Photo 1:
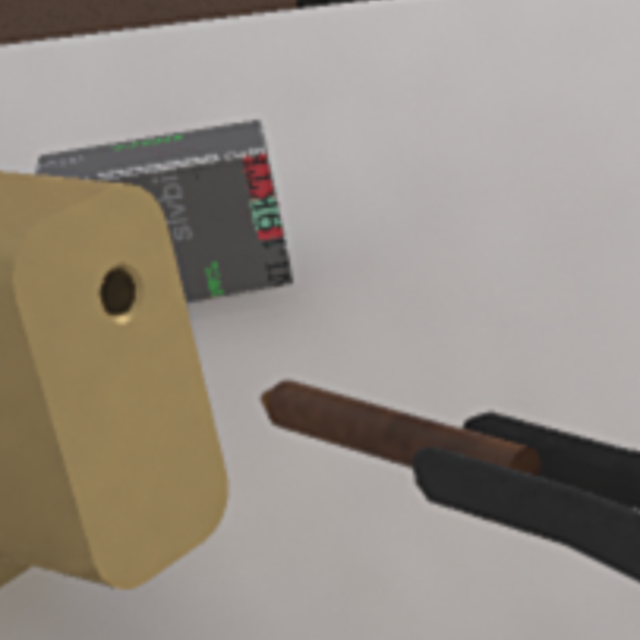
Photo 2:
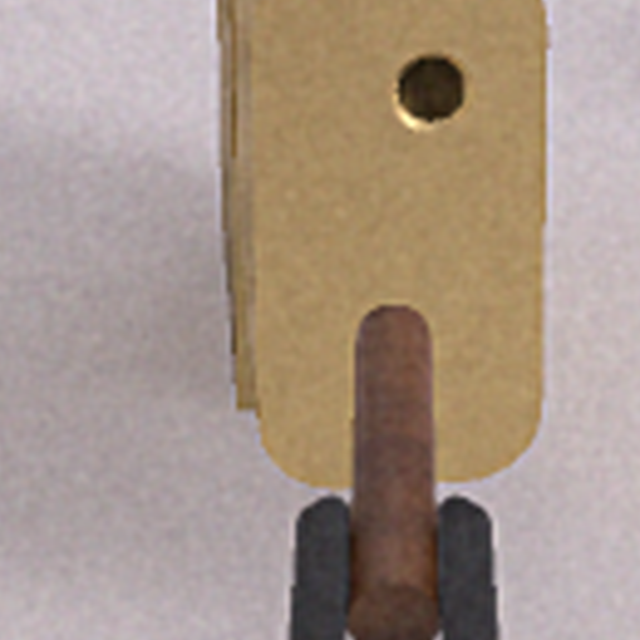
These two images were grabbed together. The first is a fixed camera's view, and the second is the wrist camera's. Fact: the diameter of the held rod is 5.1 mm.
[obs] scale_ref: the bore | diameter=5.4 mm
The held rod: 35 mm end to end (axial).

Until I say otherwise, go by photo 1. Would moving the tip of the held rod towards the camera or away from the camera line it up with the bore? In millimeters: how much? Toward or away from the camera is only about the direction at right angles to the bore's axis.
1 mm away

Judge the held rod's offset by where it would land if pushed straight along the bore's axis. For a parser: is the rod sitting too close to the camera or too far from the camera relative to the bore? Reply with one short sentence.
It is too close to the camera.

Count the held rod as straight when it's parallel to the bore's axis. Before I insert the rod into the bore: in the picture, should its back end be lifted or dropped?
Lifted

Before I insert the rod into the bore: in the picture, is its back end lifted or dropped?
Dropped

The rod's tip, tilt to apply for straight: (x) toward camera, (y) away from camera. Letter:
x

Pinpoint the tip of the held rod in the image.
(264, 397)

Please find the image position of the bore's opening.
(121, 293)

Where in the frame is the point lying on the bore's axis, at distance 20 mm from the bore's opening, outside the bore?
(257, 313)

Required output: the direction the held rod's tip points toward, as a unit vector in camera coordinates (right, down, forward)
[-0.80, -0.26, 0.54]

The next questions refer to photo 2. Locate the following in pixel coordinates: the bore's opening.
(432, 92)

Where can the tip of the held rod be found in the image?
(393, 316)

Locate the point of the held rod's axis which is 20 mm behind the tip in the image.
(393, 476)

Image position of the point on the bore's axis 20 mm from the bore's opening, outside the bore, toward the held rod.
(466, 198)

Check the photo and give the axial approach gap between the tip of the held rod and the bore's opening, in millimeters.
24

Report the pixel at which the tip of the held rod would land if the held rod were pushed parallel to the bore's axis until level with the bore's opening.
(363, 177)

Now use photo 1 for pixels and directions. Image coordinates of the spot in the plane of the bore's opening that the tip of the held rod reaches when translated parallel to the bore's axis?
(102, 368)

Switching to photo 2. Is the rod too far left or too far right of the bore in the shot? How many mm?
Left, 7 mm

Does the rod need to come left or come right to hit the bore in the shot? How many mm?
Right, 7 mm
